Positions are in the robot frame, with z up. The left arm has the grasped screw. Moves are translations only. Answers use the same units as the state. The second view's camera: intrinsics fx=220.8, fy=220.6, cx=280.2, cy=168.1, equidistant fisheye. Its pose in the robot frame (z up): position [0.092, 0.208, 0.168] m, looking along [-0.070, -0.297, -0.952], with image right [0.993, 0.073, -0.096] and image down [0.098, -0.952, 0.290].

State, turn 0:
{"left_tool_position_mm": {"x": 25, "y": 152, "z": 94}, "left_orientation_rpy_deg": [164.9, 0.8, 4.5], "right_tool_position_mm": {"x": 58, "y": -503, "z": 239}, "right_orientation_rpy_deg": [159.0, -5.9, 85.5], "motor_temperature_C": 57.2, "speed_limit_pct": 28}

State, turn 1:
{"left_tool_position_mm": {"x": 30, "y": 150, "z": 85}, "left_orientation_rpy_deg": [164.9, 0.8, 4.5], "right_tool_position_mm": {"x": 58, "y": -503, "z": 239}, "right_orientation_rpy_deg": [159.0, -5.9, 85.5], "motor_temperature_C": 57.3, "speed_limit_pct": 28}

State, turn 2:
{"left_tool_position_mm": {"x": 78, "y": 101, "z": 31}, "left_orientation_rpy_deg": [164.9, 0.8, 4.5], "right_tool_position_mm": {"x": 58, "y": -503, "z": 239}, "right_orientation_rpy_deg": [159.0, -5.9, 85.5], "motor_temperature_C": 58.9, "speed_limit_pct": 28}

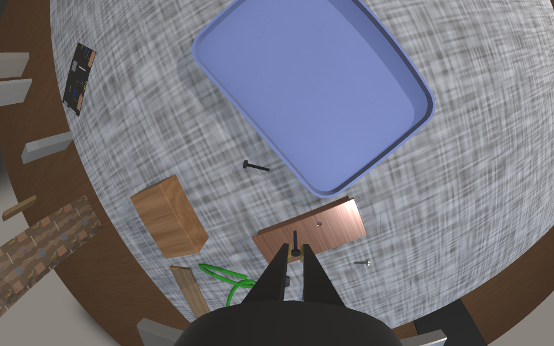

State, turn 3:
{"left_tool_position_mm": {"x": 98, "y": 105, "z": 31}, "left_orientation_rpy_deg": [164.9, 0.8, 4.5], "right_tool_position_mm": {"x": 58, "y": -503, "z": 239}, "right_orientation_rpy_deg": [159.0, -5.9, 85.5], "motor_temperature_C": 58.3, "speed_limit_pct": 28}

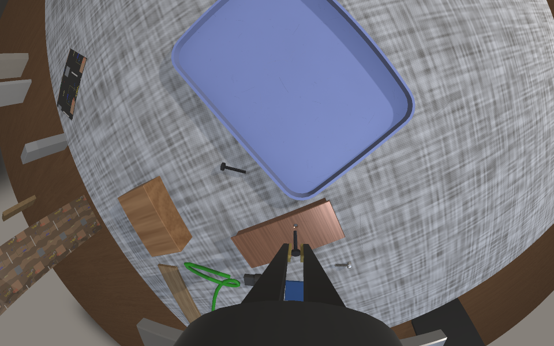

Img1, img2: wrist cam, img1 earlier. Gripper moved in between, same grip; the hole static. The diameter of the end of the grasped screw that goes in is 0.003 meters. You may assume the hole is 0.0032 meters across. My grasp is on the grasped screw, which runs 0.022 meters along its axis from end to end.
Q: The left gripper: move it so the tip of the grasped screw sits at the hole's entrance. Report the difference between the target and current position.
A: {"x": 0, "y": -4, "z": -14}
